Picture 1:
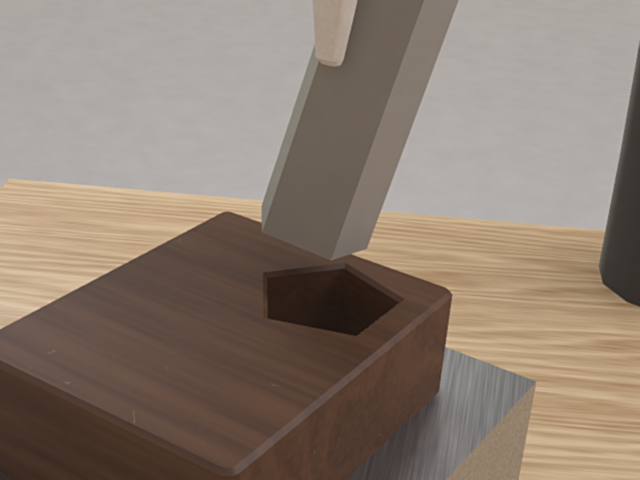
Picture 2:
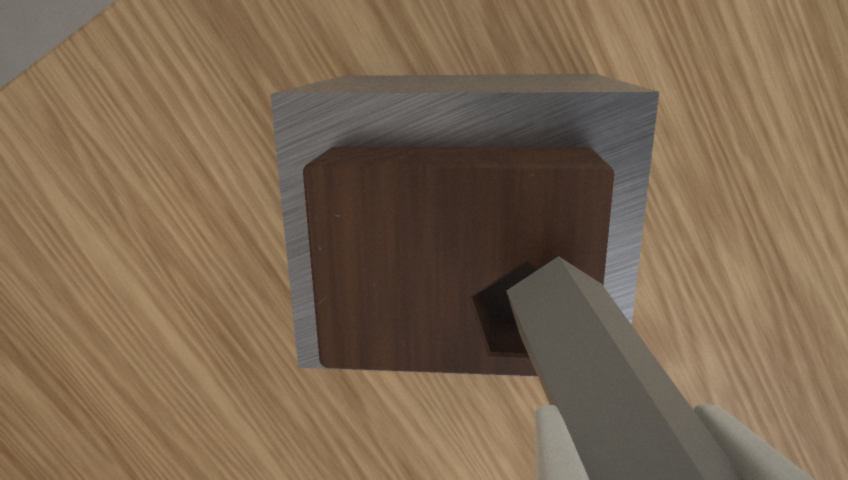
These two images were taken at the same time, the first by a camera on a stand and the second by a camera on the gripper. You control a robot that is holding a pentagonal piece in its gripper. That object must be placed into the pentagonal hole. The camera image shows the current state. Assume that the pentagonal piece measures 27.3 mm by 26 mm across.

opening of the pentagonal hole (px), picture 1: [326, 296]
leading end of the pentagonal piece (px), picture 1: [309, 232]
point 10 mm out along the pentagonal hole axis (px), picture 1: [330, 257]
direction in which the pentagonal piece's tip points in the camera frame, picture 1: [-0.31, 0.89, 0.34]
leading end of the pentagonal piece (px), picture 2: [552, 300]
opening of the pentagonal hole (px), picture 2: [524, 315]
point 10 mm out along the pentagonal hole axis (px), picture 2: [526, 331]
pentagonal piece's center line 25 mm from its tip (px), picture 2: [585, 358]
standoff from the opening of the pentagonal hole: 10.5 mm
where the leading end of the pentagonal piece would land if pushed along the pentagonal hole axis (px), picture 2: [548, 285]
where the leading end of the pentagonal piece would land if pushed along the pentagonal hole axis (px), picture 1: [306, 272]
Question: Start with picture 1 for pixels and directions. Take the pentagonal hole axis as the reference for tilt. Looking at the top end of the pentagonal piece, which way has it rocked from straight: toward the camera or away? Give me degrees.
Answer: Away from the camera, 6°
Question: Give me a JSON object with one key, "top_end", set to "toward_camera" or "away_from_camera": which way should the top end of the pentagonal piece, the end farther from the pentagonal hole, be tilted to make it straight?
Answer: {"top_end": "toward_camera"}
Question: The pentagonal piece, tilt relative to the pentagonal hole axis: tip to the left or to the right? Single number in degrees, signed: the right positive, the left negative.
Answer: -14
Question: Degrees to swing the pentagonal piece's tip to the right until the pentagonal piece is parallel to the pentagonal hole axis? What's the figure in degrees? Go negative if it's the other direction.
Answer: 14
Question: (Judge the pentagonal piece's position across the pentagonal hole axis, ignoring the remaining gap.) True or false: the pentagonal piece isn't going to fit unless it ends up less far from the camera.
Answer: True
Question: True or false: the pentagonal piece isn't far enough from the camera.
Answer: False
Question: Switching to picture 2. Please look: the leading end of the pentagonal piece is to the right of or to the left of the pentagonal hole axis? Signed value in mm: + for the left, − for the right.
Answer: -9.0
